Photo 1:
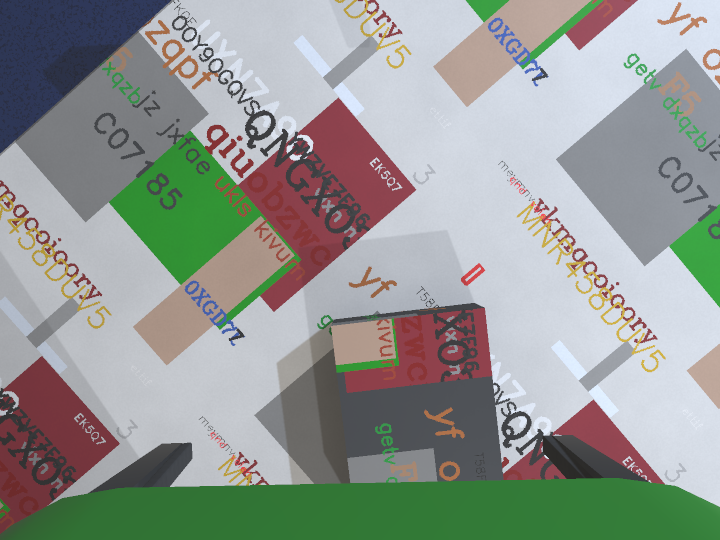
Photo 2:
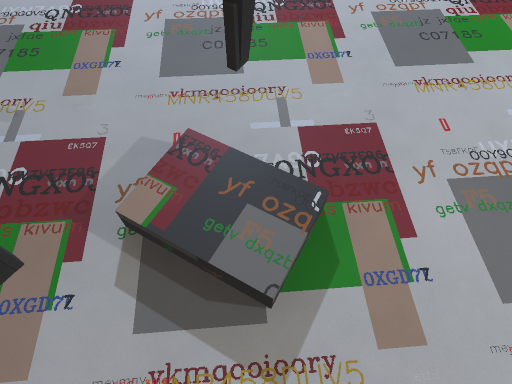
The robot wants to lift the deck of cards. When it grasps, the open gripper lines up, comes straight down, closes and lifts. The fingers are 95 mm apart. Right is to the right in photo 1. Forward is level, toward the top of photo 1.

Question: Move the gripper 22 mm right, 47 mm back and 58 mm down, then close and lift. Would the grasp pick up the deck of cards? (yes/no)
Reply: yes

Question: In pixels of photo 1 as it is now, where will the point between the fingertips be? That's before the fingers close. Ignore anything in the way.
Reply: [419, 500]

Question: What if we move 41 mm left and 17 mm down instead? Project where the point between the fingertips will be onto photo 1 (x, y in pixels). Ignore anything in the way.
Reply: [233, 423]

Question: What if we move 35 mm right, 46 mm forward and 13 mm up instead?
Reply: [513, 280]

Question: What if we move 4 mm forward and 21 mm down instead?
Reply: [366, 406]

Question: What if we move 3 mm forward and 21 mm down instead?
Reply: [365, 410]
